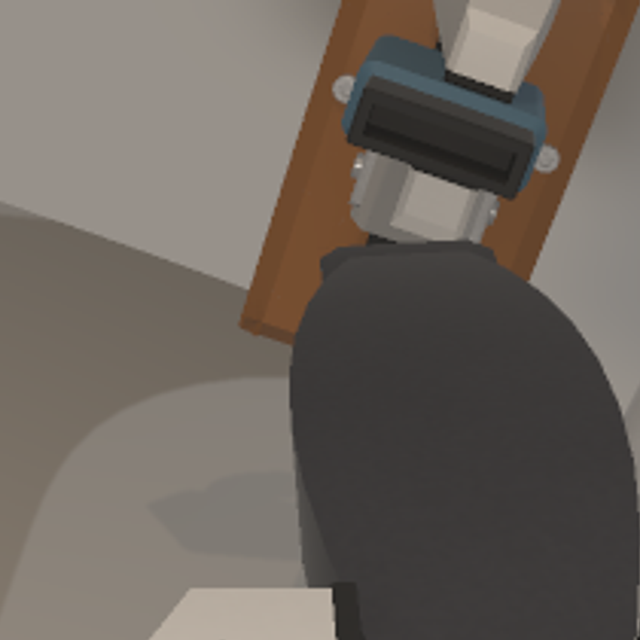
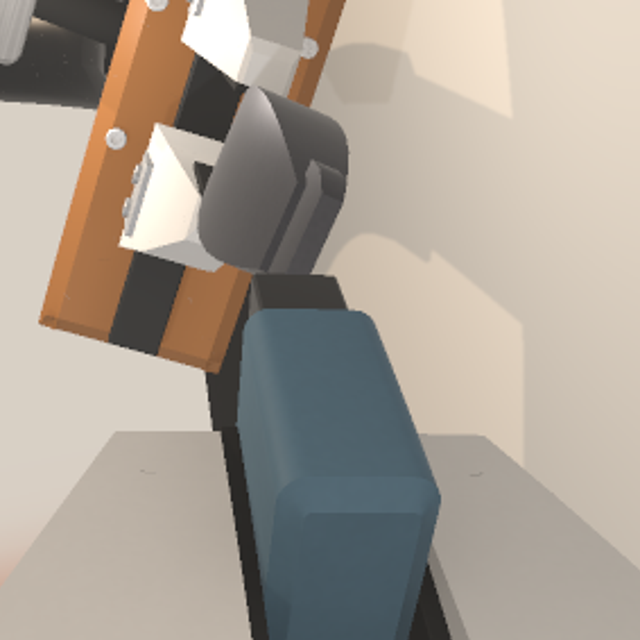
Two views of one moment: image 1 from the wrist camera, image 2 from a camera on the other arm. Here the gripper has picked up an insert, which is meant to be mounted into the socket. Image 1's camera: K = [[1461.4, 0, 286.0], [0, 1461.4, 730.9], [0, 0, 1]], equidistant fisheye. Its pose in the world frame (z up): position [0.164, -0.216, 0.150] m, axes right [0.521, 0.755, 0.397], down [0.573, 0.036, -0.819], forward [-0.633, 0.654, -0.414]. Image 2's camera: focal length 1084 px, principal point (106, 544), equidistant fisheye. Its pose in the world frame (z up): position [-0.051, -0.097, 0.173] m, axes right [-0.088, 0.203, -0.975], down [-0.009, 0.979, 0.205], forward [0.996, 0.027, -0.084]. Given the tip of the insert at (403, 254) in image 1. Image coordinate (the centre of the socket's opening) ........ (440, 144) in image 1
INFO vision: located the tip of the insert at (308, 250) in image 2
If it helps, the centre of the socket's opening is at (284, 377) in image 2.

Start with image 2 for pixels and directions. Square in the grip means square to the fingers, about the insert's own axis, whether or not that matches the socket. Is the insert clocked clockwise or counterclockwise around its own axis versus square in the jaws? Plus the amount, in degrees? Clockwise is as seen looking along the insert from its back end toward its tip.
Counterclockwise, 5°

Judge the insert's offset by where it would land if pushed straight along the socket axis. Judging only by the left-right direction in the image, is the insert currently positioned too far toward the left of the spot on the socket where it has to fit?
No

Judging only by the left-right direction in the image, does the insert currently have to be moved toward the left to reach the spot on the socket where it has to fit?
Yes

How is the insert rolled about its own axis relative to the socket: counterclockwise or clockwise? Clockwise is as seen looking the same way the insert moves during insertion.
Counterclockwise

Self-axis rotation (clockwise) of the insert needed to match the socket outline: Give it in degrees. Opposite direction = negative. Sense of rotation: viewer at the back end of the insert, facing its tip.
21

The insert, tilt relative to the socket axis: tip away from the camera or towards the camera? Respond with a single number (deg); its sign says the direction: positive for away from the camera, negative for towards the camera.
-10

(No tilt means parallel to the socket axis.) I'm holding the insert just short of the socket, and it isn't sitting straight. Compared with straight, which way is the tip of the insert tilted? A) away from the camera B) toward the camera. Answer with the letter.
B
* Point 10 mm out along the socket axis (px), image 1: (435, 165)
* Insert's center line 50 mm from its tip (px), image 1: (467, 526)
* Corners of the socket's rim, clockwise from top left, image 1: (373, 103), (517, 154), (505, 185), (362, 135)
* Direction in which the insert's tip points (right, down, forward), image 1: [-0.02, -0.64, 0.77]
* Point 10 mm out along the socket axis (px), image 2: (271, 321)
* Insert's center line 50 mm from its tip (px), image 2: (259, 165)
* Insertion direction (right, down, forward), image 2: [-0.01, 0.65, -0.76]
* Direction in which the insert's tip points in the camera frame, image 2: [-0.03, 0.50, -0.86]
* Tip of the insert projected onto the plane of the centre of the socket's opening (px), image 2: (351, 374)
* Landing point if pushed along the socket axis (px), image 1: (420, 189)

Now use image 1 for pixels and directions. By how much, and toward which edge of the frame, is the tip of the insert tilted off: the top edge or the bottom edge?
4° toward the top edge

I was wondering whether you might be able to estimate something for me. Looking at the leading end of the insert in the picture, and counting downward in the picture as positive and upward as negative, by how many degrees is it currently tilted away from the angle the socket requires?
-4°
